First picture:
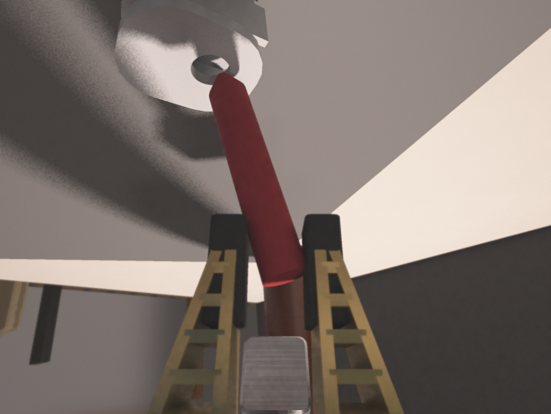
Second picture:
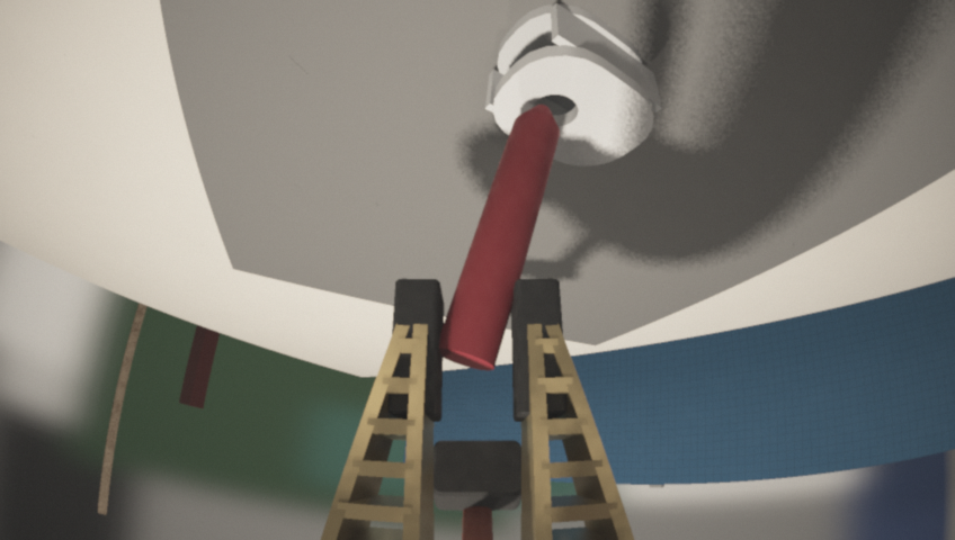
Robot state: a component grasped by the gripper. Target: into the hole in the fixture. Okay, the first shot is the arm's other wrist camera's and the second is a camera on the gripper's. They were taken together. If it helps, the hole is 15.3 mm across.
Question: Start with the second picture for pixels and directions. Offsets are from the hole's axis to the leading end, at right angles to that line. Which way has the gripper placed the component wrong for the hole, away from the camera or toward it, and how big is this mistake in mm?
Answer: Toward the camera, 2 mm.
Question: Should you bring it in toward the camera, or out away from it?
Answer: Out away from it
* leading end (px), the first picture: (222,77)
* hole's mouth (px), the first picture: (210,70)
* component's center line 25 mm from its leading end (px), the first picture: (238,126)
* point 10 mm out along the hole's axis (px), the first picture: (210,90)
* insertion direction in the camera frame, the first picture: [-0.09, -0.90, 0.42]
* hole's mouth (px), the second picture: (555,111)
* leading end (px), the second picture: (542,110)
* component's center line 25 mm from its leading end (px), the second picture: (524,168)
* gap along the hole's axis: 2 mm
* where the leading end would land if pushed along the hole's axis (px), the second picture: (542,105)
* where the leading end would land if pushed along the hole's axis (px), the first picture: (222,73)
